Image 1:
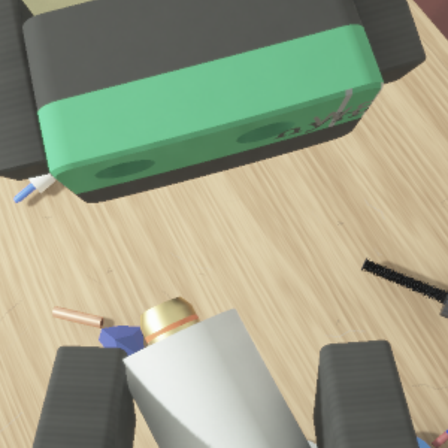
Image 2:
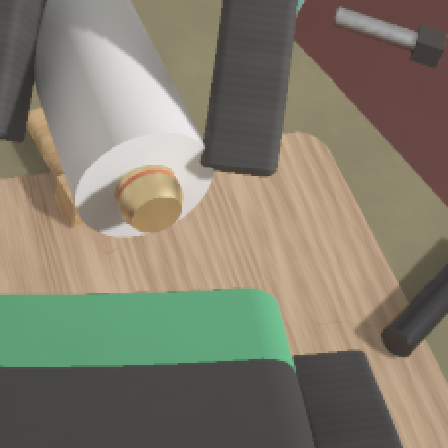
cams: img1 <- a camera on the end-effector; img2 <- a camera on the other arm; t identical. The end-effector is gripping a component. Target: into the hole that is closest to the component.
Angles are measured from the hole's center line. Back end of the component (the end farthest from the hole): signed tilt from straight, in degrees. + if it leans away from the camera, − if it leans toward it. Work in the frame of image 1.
-5°

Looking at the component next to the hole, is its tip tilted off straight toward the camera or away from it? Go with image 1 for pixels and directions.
Its tip is tilted off away from the camera.

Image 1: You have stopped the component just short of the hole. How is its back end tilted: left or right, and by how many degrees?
Right, 11°

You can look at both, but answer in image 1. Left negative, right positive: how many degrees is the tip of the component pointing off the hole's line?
-11°

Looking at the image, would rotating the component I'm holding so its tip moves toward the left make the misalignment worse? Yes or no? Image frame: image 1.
Yes
